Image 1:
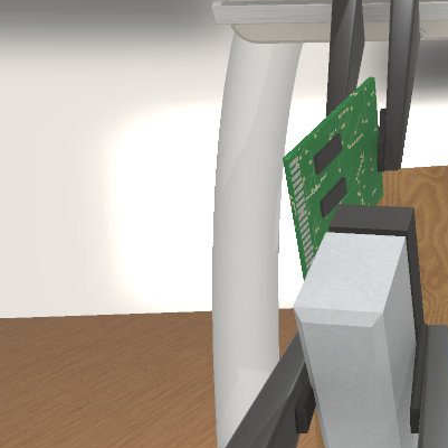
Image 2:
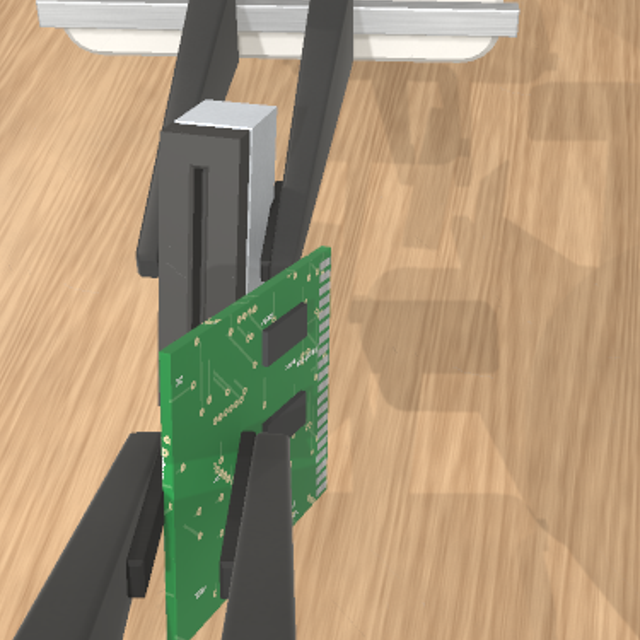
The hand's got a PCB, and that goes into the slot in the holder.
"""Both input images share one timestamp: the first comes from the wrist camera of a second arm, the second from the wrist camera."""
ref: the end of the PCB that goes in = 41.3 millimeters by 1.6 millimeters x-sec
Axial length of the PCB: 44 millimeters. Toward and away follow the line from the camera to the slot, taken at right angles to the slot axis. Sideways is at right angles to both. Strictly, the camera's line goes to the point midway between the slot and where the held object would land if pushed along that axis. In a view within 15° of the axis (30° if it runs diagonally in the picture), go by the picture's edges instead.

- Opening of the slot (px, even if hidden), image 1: (388, 308)
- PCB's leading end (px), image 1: (296, 227)
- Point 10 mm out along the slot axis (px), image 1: (398, 276)
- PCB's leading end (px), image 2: (324, 370)
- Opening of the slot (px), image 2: (197, 278)
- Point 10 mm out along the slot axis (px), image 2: (179, 299)
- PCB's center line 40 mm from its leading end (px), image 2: (185, 493)
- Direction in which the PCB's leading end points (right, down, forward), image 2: [0.43, -0.23, 0.87]
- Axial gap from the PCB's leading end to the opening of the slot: 26.8 mm
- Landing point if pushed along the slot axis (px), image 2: (353, 305)
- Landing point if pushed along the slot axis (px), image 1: (258, 304)
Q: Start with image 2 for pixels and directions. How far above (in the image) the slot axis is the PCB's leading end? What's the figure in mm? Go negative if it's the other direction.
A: -3.0
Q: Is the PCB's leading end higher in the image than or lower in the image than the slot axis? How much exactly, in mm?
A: Lower, 3.0 mm
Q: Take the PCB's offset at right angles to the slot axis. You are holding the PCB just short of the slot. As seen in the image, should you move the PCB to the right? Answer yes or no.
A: No
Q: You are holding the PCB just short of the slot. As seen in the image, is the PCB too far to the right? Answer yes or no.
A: Yes
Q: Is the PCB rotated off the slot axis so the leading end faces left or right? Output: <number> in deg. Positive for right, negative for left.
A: 14.5
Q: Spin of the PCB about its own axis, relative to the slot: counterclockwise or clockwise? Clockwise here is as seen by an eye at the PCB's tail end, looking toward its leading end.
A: Counterclockwise
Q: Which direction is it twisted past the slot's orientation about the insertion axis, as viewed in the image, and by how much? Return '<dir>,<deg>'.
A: counterclockwise,2.3
